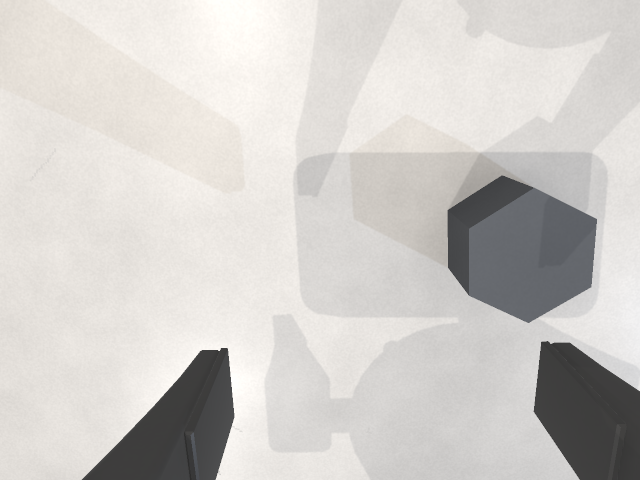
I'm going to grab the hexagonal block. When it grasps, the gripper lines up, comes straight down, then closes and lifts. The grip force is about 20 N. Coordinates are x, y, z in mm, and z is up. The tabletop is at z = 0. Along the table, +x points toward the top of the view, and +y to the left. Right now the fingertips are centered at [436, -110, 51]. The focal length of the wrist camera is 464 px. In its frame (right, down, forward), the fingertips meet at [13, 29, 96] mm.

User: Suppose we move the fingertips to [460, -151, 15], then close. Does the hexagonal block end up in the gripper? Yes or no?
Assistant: Yes
